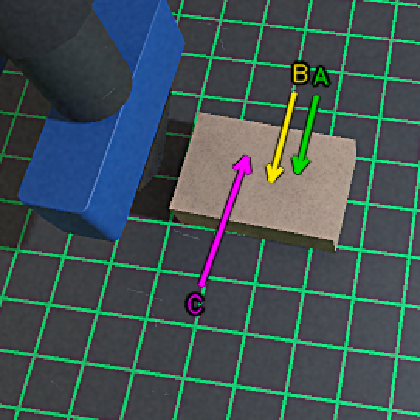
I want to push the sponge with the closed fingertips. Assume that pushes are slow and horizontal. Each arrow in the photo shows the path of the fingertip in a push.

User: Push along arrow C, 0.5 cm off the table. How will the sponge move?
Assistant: It slides, and turns clockwise by about 40° (seen from above).
